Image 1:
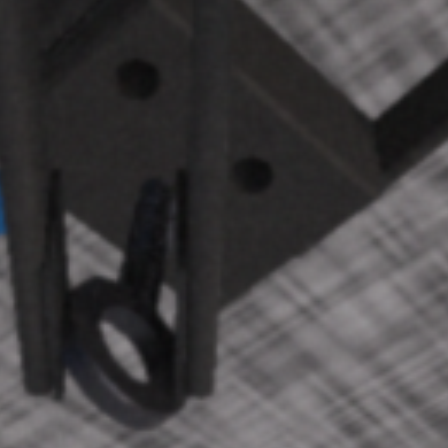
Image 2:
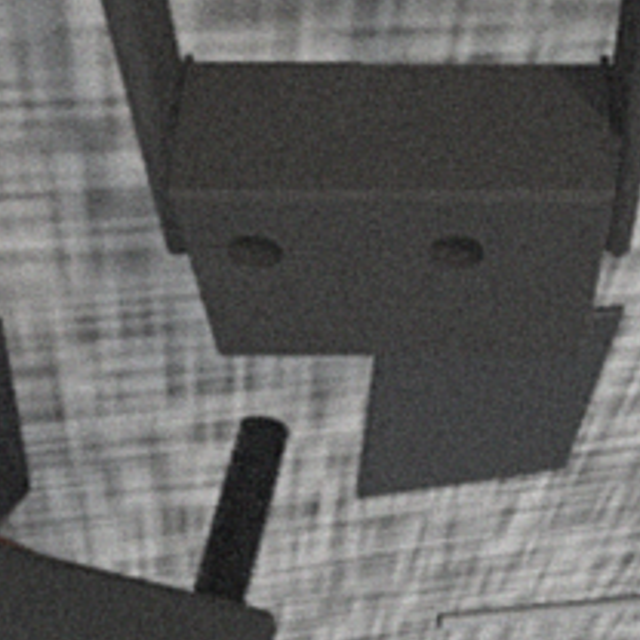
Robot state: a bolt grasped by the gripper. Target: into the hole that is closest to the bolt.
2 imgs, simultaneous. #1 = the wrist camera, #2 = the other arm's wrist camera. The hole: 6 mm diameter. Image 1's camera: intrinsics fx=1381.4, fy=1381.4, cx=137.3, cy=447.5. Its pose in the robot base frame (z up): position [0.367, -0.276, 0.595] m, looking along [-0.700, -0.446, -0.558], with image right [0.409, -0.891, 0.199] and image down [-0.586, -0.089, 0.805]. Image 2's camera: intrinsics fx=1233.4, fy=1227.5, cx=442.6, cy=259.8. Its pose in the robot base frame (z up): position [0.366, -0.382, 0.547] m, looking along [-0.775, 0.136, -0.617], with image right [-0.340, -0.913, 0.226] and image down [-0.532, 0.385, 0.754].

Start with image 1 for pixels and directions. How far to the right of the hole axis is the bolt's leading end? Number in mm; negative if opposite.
3
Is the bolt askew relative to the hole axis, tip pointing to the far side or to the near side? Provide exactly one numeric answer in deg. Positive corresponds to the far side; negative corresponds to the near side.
7
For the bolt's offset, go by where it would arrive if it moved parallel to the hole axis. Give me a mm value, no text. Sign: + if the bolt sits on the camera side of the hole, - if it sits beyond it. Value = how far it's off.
-1
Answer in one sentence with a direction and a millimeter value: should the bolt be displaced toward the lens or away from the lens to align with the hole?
It should be displaced 1 mm toward the lens.
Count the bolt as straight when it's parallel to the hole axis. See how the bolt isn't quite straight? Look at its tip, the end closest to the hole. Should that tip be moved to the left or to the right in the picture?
Left
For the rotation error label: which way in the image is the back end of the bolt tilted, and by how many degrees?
Left, 6°
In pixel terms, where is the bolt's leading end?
(159, 195)
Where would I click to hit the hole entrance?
(136, 80)
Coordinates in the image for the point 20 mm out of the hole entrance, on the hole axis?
(132, 182)
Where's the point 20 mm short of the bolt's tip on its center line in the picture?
(136, 298)
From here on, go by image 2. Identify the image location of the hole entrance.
(254, 252)
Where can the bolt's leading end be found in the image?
(265, 426)
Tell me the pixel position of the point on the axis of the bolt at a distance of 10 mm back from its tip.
(238, 526)
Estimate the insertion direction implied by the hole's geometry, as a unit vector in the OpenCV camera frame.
[0.00, -0.83, 0.56]
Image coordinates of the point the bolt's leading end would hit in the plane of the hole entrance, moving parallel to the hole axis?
(283, 245)
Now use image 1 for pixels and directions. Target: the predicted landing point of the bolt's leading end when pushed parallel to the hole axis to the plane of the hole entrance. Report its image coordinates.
(162, 89)
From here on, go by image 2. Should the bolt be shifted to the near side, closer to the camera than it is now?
No
